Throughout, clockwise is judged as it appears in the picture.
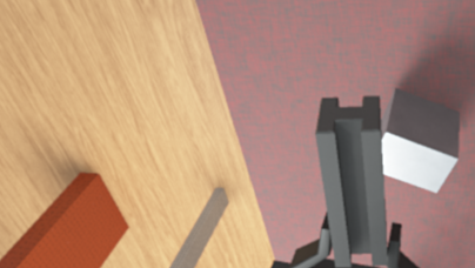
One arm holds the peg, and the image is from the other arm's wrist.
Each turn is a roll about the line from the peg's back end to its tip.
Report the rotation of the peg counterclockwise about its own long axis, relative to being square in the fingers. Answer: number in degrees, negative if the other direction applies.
9
